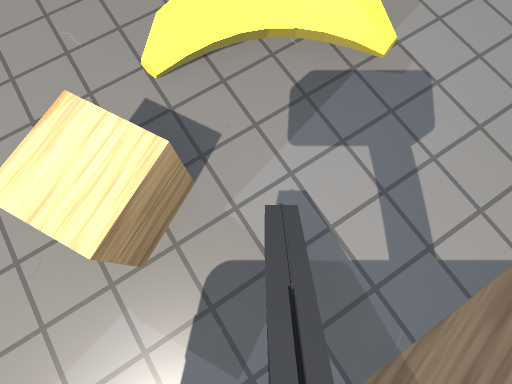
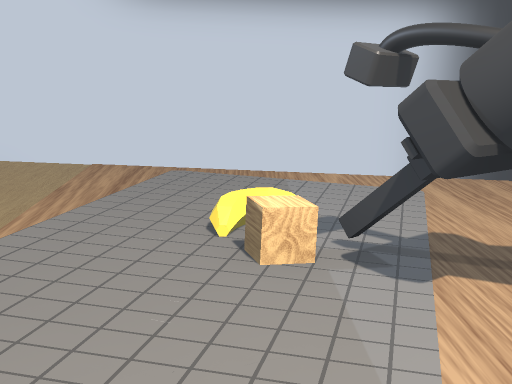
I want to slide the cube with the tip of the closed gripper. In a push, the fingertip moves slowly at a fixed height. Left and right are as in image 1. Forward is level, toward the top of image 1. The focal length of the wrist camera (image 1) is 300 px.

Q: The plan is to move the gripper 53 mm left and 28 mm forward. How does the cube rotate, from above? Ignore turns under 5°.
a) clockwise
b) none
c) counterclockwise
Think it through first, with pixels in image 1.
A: The push goes from (280, 222) to (139, 150).
In image 1, it goes mostly left.
The center of mass is at (107, 187). Projected to the push's height, it's at (115, 192).
The push's line passes above the center of mass.
Pushing left, above the center of mass, turns it counterclockwise.
Answer: c

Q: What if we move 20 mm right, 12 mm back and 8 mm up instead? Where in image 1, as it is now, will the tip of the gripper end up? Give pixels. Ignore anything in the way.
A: (346, 254)

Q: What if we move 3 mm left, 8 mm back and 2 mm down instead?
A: (271, 246)

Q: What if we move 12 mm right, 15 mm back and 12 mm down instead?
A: (309, 267)

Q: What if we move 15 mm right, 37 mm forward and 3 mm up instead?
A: (318, 126)
